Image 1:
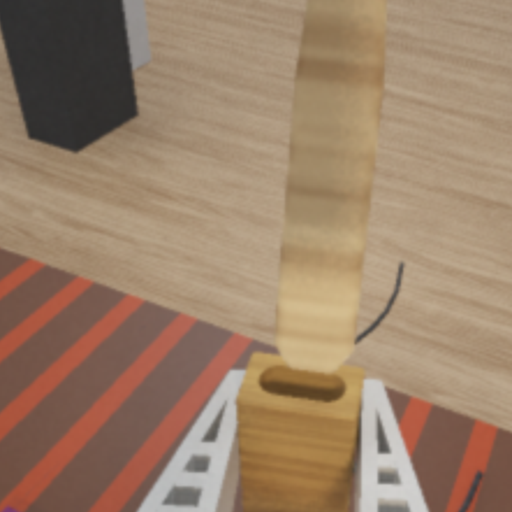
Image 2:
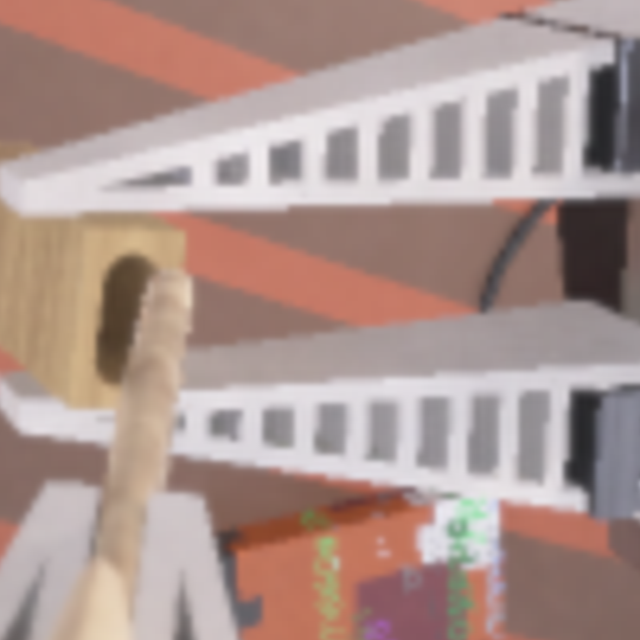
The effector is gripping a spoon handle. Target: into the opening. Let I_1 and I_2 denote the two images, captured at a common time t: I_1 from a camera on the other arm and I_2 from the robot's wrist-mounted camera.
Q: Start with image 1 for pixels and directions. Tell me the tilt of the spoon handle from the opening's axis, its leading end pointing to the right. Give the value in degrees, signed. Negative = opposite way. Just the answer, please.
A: -3
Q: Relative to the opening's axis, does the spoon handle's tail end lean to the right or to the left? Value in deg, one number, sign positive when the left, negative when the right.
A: -3
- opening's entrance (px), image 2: (127, 320)
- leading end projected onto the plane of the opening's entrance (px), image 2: (145, 305)
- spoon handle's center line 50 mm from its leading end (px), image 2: (137, 465)
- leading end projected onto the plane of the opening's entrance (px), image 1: (310, 393)
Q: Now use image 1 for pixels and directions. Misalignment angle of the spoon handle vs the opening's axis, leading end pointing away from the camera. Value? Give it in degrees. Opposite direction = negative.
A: -24
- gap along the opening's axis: 6.6 mm
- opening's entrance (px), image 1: (302, 383)
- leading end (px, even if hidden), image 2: (167, 320)
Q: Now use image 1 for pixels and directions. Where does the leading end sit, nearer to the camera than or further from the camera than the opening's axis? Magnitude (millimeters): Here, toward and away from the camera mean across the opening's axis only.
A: nearer, 2.3 mm
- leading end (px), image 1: (311, 367)
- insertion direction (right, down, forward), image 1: [-0.09, 0.77, 0.64]
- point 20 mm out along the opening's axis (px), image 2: (195, 370)
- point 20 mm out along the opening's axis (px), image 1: (304, 298)
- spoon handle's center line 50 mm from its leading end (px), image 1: (342, 54)
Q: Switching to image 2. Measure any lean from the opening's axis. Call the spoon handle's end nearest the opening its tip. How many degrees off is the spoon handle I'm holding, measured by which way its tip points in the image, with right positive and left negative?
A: 24°
